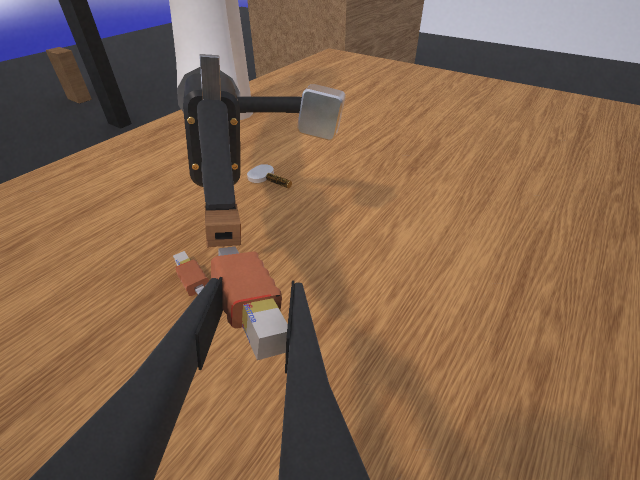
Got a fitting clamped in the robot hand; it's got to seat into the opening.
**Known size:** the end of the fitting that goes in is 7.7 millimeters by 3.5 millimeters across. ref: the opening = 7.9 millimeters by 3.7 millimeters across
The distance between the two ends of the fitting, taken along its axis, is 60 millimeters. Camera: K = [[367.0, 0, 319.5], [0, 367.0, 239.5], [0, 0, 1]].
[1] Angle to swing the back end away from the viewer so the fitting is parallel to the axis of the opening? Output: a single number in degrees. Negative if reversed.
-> -3

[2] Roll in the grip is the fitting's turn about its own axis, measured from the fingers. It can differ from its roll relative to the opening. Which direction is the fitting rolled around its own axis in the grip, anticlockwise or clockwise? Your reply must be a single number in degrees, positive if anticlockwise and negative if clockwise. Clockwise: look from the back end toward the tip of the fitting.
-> -5

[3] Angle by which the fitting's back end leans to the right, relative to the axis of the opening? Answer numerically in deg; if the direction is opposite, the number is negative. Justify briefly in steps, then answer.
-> Tip at (226, 250)
50 mm back along its center line: (264, 325)
If it were straight, that would be at (235, 326)
The difference has a component of 28.8 px to the right
At about 3.0 px/mm, that's 28.8 / 3.0 = 9.6 mm
Its back end leans asin(9.6 / 50) = 11° that way, so its tip points to the left
So: 11
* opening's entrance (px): (223, 235)
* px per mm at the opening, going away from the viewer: 1.9
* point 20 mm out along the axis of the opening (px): (226, 258)
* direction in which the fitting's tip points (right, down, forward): [-0.45, -0.50, 0.74]
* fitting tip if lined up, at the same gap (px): (225, 248)
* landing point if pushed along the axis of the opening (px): (225, 238)
